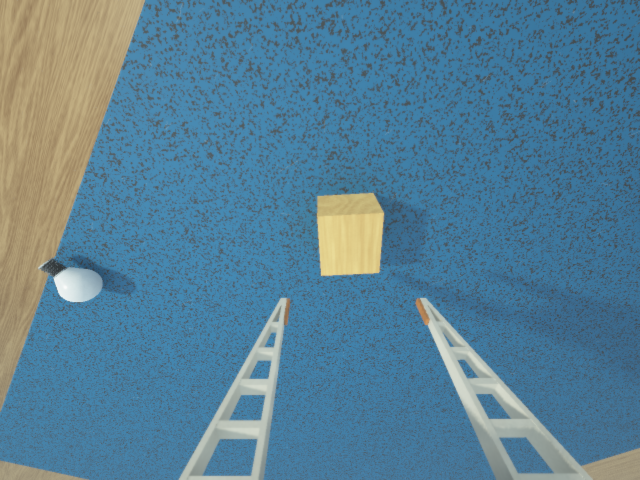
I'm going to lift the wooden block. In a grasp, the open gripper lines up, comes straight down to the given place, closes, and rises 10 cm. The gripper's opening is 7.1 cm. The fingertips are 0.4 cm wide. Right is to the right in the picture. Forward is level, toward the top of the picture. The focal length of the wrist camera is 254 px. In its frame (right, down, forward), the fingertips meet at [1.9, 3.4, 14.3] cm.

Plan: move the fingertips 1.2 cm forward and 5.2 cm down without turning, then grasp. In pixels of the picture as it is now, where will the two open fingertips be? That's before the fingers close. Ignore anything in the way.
[295, 237] and [395, 237]

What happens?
It's held firmly, and lifts cleanly.
